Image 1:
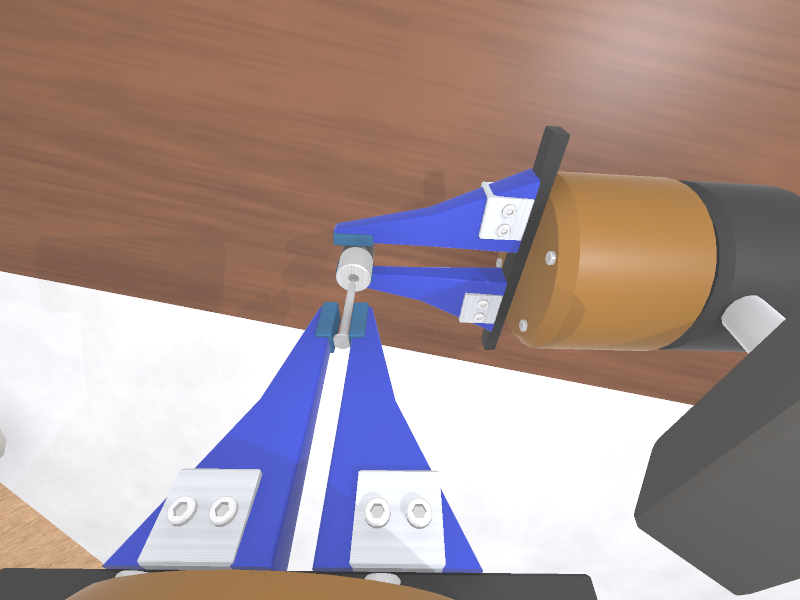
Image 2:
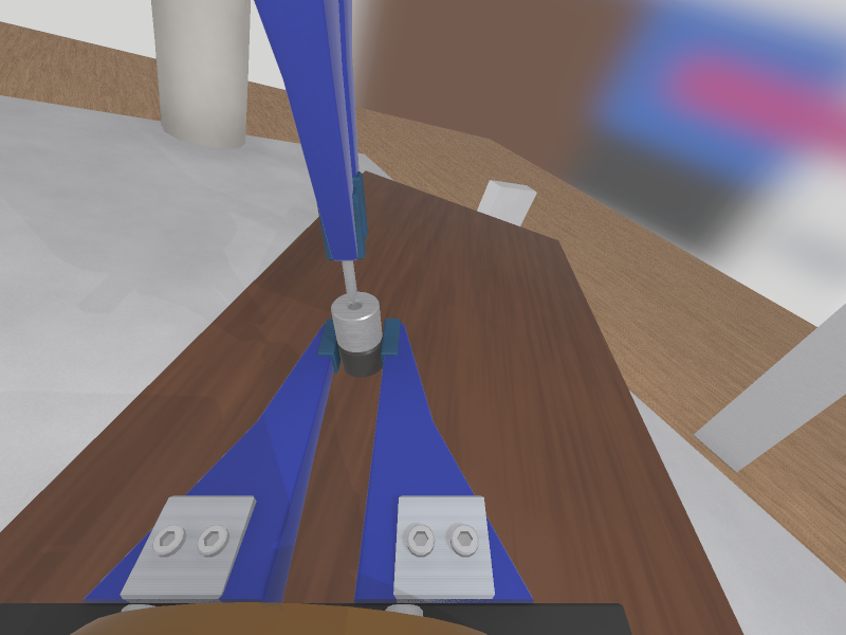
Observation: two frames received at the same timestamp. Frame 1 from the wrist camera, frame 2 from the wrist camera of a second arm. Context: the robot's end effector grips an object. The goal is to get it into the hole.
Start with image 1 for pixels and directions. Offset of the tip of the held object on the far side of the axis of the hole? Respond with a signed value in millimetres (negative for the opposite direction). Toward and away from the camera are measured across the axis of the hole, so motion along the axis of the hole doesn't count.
0.3
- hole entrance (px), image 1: (353, 278)
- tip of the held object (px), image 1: (353, 279)
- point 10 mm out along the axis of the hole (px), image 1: (350, 295)
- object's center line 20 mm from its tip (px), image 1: (346, 315)
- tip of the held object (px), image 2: (353, 304)
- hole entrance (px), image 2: (355, 304)
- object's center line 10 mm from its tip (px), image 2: (349, 274)
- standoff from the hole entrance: 0.2 mm
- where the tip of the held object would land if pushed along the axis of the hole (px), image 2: (353, 305)
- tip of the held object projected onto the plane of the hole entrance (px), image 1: (353, 279)
